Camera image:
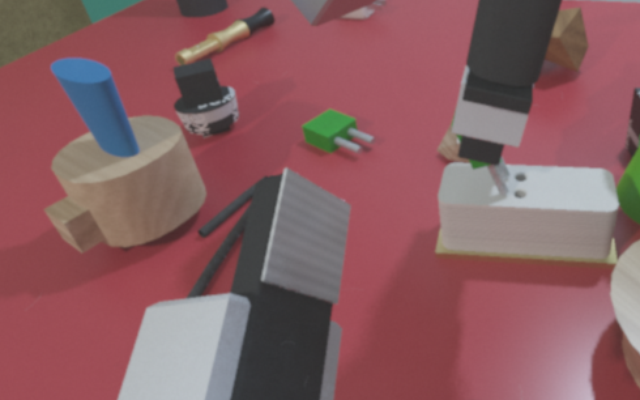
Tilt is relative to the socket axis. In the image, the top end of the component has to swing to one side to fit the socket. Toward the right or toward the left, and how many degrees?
Toward the right, 21°

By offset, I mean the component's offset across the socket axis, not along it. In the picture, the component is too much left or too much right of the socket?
Too much left

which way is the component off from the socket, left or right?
left

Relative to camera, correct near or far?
Far

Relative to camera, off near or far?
Near

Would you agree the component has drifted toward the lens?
Yes
